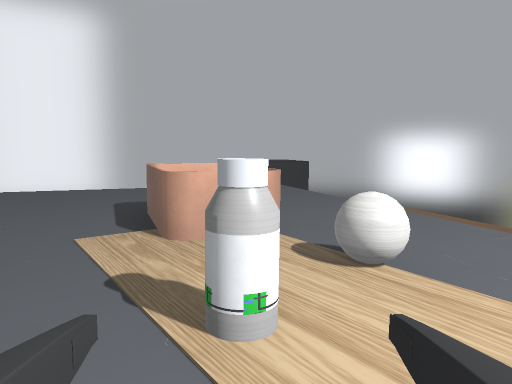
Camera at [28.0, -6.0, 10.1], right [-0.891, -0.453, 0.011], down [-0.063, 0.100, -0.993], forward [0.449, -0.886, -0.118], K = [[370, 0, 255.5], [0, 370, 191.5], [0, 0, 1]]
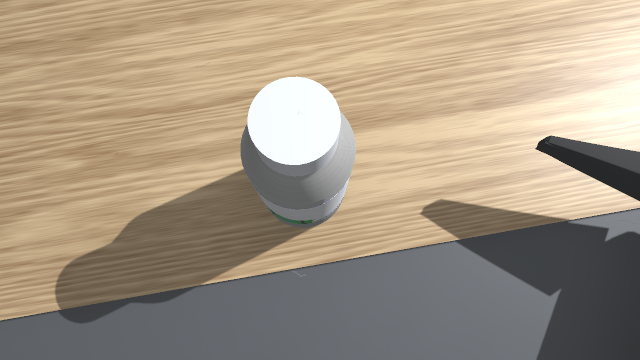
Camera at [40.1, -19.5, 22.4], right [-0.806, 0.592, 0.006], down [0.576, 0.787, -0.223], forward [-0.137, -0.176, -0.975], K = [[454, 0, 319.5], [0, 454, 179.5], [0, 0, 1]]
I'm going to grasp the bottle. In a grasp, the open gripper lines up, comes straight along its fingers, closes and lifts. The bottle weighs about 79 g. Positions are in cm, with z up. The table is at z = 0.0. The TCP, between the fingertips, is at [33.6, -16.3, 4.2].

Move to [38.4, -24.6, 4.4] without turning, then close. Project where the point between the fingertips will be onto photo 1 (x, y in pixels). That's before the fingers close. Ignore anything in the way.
[240, 245]

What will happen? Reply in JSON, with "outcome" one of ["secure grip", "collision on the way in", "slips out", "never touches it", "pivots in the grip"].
{"outcome": "secure grip"}

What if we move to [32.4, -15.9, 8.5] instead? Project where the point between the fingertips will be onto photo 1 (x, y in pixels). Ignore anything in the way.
[272, 202]

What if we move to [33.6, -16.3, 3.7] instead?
[244, 341]
